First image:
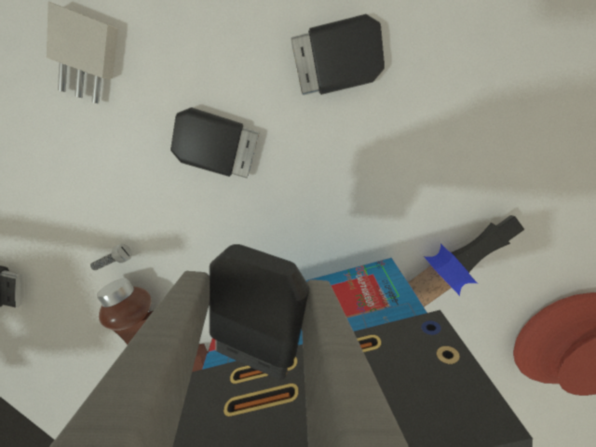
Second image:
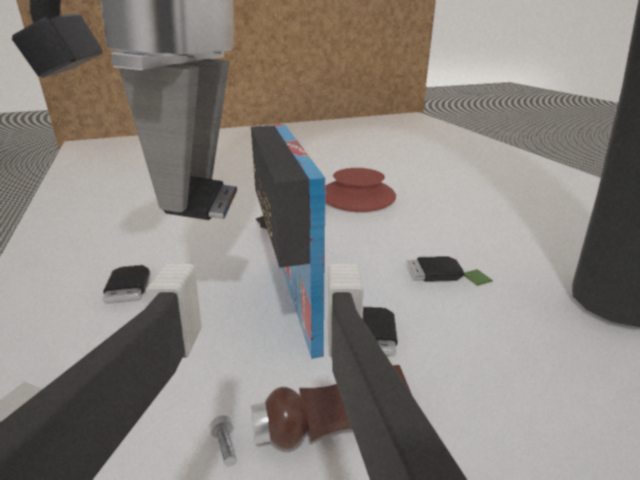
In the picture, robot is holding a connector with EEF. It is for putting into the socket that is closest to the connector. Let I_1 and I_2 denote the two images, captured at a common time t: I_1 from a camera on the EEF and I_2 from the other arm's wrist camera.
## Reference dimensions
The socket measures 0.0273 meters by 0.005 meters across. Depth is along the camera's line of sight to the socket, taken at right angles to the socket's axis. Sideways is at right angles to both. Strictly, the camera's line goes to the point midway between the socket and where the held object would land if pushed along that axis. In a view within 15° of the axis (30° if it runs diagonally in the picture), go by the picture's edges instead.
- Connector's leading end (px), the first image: (250, 360)
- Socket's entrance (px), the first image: (260, 399)
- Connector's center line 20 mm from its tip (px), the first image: (254, 318)
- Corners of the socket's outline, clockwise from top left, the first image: (228, 401), (294, 385), (295, 397), (226, 414)
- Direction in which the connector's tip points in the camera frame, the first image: [-0.14, 0.88, 0.45]
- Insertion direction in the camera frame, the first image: [0.28, 0.88, 0.39]
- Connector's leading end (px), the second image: (230, 202)
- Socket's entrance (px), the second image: (266, 203)
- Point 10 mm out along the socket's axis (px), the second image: (250, 205)
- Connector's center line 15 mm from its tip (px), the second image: (207, 198)
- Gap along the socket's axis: 21.9 mm
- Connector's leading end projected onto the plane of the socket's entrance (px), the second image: (265, 199)
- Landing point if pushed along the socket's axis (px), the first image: (270, 401)

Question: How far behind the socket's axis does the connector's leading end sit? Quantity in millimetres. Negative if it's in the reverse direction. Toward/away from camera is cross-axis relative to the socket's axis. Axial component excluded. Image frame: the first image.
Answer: -3.1

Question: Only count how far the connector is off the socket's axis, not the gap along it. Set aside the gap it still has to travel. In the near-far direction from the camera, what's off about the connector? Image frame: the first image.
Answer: It's too near the camera.

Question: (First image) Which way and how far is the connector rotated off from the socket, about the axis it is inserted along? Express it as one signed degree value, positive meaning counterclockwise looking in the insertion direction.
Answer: -23°

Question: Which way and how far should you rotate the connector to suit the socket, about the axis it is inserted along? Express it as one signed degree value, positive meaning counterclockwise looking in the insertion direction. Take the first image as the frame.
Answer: +23°

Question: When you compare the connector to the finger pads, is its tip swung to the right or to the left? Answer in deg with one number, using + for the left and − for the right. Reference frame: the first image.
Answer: 0

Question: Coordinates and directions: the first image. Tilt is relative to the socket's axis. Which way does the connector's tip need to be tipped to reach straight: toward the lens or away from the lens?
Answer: Toward the lens, by 16°.

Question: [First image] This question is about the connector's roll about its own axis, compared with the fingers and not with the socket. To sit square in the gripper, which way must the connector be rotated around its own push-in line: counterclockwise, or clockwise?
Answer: It must be rotated counterclockwise, by 24 degrees.

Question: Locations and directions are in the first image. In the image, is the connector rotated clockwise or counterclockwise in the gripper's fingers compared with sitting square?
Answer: clockwise

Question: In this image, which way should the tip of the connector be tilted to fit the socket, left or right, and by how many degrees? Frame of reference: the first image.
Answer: Right, 19 degrees

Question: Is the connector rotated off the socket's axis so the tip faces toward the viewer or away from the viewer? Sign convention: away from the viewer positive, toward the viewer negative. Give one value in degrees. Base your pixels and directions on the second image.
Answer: -21

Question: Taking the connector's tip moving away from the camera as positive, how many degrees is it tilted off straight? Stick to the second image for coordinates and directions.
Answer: -21°

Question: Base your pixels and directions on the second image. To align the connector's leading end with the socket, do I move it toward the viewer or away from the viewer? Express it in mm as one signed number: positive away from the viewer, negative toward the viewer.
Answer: -2.9

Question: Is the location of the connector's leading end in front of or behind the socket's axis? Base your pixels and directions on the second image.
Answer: Behind

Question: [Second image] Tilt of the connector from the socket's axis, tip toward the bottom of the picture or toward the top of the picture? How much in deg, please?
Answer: Down, 13 deg

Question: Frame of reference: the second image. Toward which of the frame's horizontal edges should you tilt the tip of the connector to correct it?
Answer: Toward the top edge
